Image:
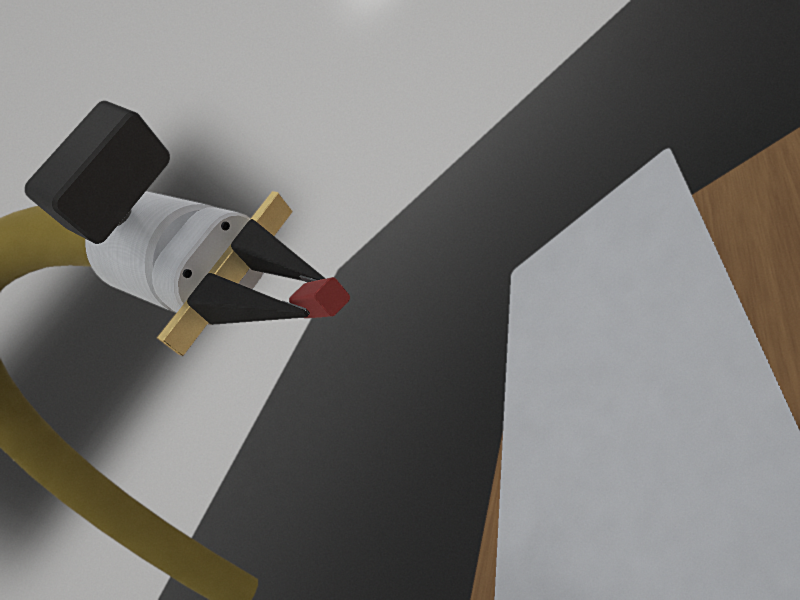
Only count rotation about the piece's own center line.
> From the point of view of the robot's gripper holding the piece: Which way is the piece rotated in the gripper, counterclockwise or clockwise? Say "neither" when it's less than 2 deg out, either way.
Counterclockwise
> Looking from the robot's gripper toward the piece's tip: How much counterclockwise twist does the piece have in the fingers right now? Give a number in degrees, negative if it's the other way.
10
